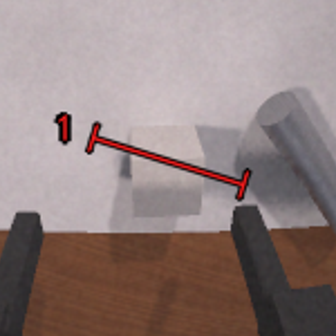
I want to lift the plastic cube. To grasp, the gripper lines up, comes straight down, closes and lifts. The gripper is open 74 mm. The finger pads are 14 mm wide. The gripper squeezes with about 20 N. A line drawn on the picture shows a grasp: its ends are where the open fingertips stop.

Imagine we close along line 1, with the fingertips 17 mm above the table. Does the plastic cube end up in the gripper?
Yes
